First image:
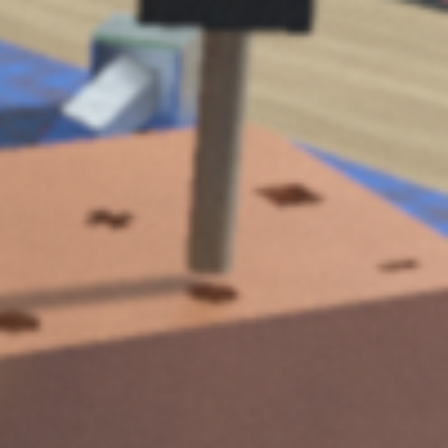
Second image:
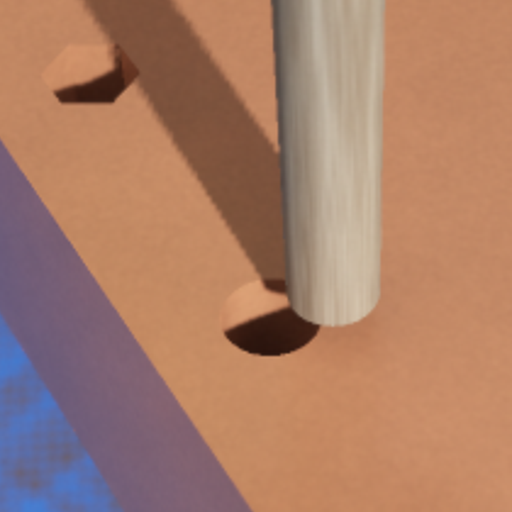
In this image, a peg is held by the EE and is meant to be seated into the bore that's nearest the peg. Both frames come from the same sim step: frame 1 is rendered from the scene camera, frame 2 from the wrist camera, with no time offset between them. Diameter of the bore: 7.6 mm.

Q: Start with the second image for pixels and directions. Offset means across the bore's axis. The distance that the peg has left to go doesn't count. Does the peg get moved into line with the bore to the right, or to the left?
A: left
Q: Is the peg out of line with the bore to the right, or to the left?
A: right
